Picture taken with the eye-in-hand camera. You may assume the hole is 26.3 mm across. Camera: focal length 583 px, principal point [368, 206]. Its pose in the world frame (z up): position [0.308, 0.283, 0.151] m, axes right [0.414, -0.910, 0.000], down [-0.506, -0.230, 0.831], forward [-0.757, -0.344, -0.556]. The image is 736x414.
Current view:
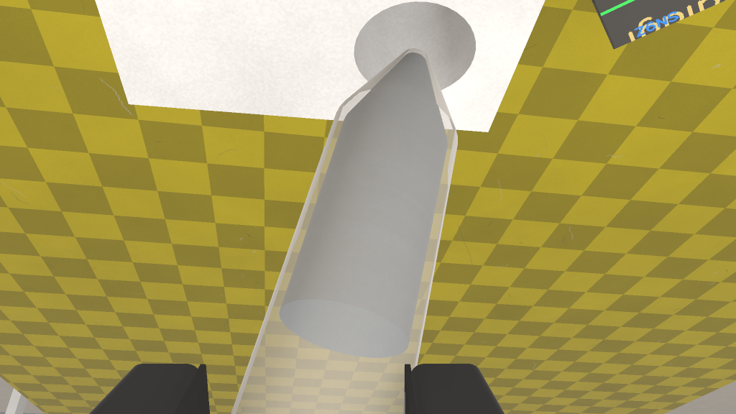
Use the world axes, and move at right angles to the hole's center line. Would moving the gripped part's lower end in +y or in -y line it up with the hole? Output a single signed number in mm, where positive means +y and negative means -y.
0

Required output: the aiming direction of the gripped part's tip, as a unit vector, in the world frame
[0.09, -0.20, -0.98]

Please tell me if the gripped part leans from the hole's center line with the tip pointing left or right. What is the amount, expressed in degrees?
Right, 13 deg

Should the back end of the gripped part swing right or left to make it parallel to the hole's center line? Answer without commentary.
Right

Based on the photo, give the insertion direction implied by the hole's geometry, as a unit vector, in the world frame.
[0.00, 0.00, -1.00]

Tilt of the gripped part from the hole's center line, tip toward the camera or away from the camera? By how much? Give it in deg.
Away, 2 deg

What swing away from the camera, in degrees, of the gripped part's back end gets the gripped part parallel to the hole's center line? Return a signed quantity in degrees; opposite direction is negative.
2

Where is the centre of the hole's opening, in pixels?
[414, 53]

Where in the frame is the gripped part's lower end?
[415, 59]

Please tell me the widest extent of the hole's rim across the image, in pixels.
122 px

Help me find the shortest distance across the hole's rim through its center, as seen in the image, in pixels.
93 px

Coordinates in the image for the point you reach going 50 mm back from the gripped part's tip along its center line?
[362, 258]

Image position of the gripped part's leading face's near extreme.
[414, 48]

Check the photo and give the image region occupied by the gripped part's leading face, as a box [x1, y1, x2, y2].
[401, 48, 429, 70]

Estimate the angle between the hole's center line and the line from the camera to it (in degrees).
42 deg

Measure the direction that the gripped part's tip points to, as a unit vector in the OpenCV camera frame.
[0.22, -0.81, 0.55]

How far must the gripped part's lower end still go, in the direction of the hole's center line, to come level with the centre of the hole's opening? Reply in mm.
2 mm

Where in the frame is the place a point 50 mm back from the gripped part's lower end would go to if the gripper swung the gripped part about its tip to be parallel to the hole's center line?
[428, 266]

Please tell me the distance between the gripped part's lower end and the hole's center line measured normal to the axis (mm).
0 mm
